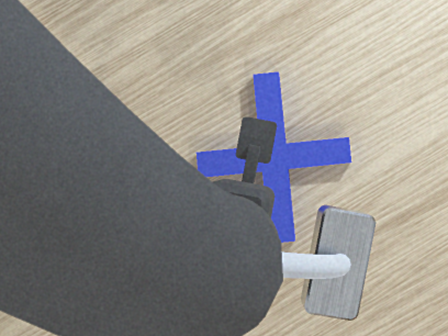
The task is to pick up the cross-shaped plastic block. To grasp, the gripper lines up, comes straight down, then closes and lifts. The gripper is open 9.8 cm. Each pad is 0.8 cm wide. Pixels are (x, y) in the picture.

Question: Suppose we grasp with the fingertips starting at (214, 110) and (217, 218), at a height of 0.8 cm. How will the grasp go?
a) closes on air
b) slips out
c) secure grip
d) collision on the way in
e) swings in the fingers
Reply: c
